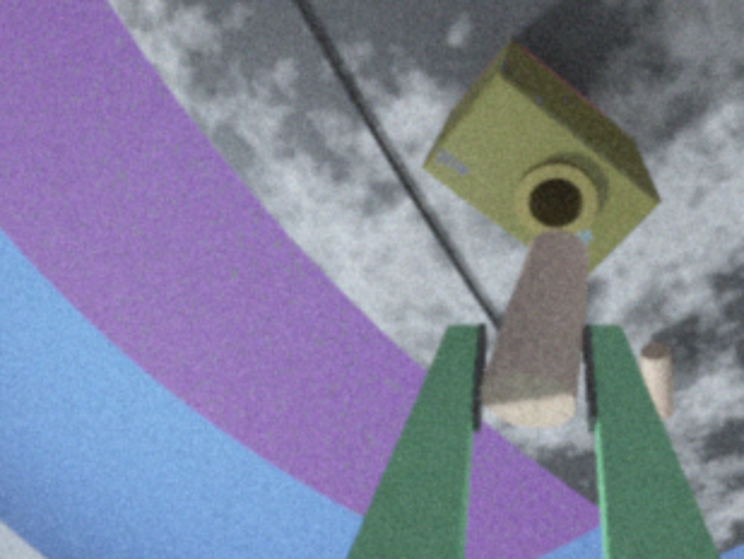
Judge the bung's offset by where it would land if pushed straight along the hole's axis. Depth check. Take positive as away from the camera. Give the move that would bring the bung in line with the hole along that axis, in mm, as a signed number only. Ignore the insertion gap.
+6.1
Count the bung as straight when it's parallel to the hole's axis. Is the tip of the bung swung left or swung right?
It's swung right.
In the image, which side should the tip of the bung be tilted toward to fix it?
Left
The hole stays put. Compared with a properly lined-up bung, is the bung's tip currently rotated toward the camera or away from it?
The tip is rotated 9.5° toward the camera.
